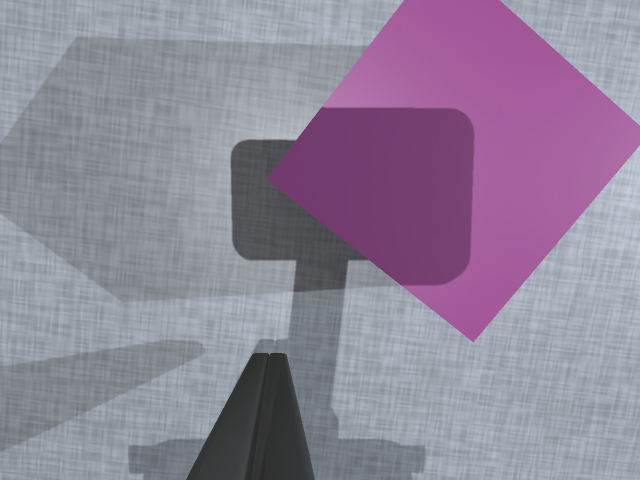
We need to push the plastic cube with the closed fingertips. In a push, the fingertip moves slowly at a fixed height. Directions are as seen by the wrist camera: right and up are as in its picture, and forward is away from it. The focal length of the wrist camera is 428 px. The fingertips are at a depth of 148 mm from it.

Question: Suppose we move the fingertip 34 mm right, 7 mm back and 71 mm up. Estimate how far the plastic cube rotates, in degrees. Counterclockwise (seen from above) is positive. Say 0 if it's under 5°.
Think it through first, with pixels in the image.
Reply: The push goes from [269, 357] to [368, 147].
In the image, it goes mostly up.
The center of mass is at [422, 164]. Projected to the push's height, it's at [412, 166].
The push's line passes left of the center of mass.
Pushing up, left of the center of mass, turns it clockwise.
Answer: -16
